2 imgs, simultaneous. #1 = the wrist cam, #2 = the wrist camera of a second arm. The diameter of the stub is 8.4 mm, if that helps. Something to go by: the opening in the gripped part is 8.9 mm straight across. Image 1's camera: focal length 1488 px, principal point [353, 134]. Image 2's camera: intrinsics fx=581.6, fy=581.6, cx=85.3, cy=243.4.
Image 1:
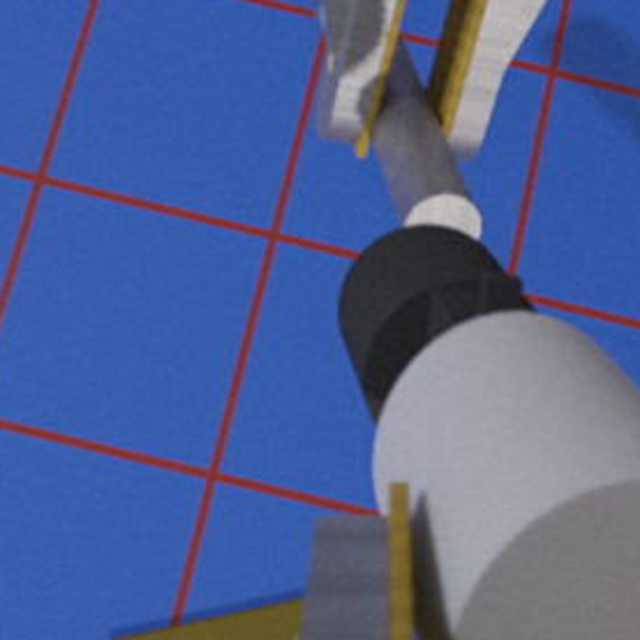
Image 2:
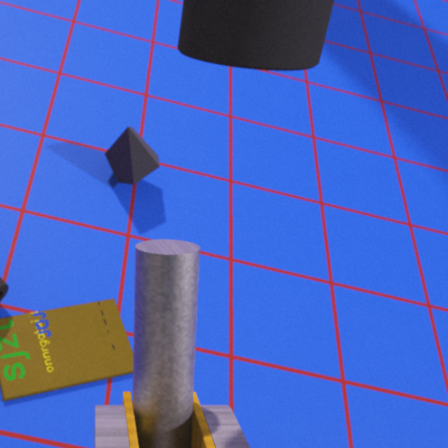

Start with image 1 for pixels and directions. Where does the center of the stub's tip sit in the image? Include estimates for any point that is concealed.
[442, 229]

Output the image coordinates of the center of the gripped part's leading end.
[423, 306]

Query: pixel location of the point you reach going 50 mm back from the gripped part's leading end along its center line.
[573, 576]

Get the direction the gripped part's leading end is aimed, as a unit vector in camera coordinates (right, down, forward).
[-0.13, -0.20, 0.97]

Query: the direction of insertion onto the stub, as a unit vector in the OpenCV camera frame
[-0.14, -0.44, 0.89]

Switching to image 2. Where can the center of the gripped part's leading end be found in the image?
[246, 56]

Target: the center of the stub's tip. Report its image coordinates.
[167, 246]

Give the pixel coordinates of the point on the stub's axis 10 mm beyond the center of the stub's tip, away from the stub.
[169, 170]

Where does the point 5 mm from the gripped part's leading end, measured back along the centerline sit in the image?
[254, 9]

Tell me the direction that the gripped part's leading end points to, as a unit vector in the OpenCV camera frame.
[-0.06, 0.88, 0.47]

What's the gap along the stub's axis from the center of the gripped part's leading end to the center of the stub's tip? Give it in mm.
23.4 mm

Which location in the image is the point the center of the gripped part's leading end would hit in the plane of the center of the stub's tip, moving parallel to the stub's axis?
[234, 254]

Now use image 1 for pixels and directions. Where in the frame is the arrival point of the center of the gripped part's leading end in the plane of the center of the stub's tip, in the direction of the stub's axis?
[383, 184]

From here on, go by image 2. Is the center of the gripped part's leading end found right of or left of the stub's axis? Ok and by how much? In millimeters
Right, 8.4 mm

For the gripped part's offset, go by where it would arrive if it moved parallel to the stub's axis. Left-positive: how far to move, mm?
8.4 mm

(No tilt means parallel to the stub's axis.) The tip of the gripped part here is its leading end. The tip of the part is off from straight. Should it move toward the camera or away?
toward

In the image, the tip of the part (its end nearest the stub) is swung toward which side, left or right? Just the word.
left

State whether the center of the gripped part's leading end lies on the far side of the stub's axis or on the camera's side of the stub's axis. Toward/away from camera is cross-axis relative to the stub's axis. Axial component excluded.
Camera's side

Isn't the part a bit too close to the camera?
Yes
